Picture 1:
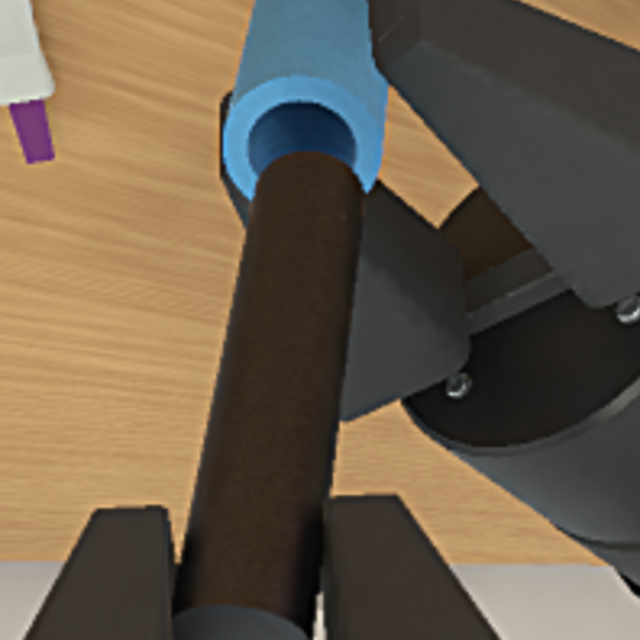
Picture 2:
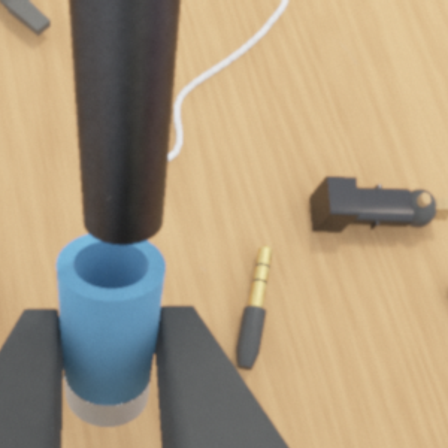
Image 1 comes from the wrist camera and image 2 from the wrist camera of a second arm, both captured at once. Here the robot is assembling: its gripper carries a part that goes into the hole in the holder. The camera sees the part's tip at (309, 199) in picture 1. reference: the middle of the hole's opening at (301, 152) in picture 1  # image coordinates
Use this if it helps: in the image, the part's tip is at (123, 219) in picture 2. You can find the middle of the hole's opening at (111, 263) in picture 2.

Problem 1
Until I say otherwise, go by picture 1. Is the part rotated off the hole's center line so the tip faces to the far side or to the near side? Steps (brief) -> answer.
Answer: If it were straight, the part would be seen about 36° from end-on
It's seen about 39° from end-on
Its tail end leans 39 - 36 = 3° to the far side, so its tip points to the near side
Answer: Near side
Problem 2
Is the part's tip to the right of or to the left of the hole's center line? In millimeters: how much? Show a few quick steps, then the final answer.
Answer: Tip at (309, 199), hole at (301, 152)
Gap along the axis ≈ 10.7 mm
Pushed straight in, it lands at (317, 149)
Its miss has a component of 15.0 px right
Scale that way ≈ 7.43 px/mm
Offset = 15.0 / 7.43 = 2.0 mm
Answer: Right, 2.0 mm
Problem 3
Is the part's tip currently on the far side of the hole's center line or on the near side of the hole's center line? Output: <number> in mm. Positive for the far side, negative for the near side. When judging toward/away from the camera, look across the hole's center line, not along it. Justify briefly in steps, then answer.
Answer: Picture 1: tip at (309, 199), hole at (301, 152)
Picture 2: tip at (123, 219), hole at (111, 263)
Let g be the gap along the axis, d the offset away from picture 1's camera, and s the offset to the right in picture 1
s ≈ 2.0 mm
In picture 1 it looks 5.4 mm out along the axis: 0.56 g + 0.83 d - 0.01 s = 5.4
In picture 2 it looks 7.8 mm out along the axis: 0.78 g - 0.45 d - 0.43 s = 7.8
Solving: g = 10.7 mm, d = -0.7 mm
Answer: -0.7
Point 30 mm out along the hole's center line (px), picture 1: (277, 300)
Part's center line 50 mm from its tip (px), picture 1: (259, 512)
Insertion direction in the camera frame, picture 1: [0.12, -0.82, 0.56]
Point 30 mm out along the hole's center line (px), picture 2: (115, 106)
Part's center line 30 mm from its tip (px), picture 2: (124, 30)
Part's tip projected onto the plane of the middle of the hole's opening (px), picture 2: (120, 266)
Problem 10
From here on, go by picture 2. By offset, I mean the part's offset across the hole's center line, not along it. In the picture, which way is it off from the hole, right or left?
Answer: right
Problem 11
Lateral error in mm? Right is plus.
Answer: 1.9 mm
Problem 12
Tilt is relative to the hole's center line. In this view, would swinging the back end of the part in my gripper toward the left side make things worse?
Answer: Yes
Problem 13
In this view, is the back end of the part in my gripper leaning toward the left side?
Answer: Yes
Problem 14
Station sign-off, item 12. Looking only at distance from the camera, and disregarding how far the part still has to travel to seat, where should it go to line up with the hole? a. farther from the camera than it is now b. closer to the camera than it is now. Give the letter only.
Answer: a
